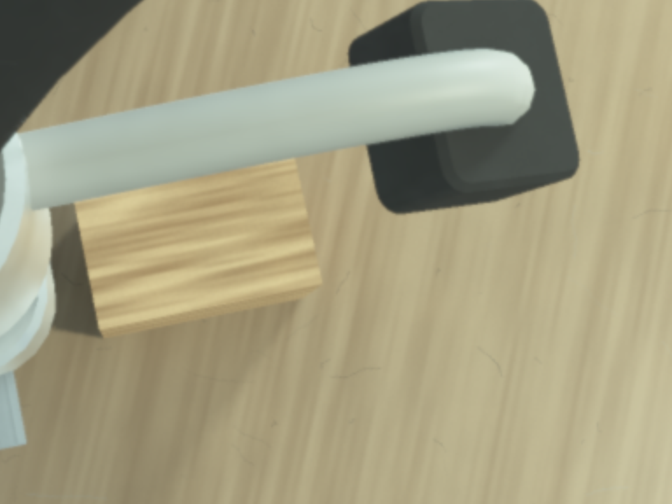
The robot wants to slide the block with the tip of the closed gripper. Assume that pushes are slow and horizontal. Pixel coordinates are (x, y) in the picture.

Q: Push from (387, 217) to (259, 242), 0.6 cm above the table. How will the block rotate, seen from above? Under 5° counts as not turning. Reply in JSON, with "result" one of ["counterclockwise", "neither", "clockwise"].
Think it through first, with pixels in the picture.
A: In the picture, it goes mostly left.
The center of mass is at (193, 249). Projected to the push's height, it's at (191, 255).
The push's line passes through the center of mass.
Pushing left, through the center of mass, slides it with almost no turn.
Answer: {"result": "neither"}
